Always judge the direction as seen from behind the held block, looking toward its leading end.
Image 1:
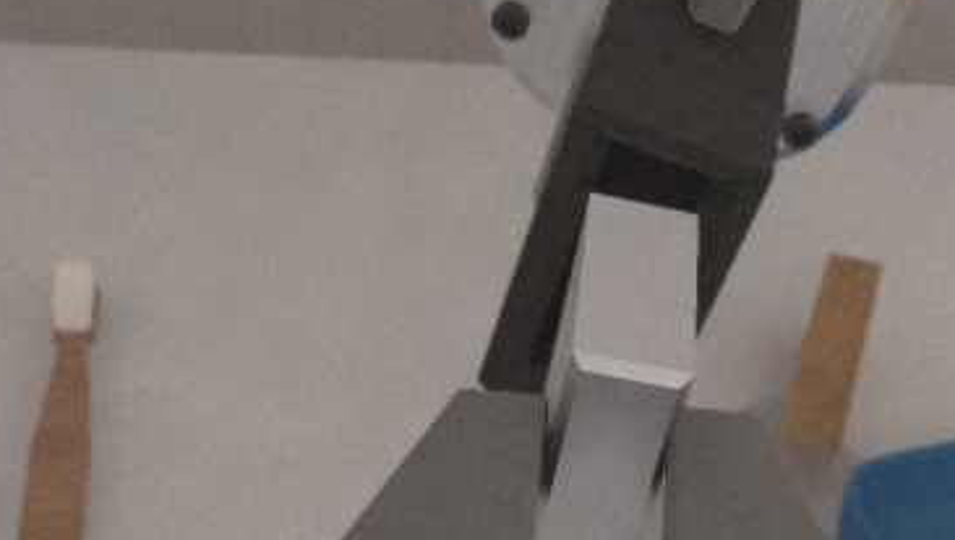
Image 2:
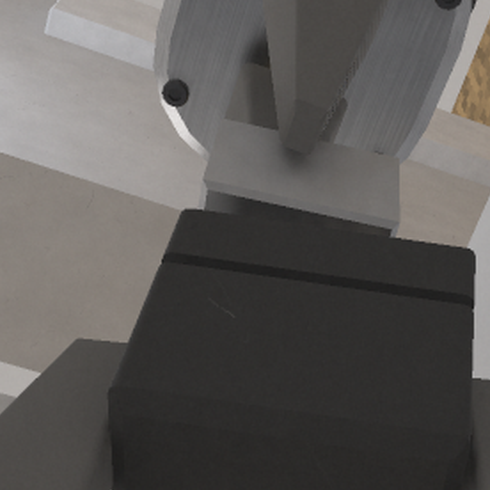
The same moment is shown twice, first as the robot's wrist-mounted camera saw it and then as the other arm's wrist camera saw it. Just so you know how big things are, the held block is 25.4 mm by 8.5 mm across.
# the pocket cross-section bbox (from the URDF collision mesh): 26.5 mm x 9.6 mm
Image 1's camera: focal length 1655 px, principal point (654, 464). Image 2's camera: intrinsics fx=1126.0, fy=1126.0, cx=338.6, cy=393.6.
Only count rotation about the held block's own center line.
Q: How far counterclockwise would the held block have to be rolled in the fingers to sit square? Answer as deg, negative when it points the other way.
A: +8
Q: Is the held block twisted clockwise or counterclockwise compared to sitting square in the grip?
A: Clockwise
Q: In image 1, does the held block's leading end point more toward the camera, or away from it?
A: Away
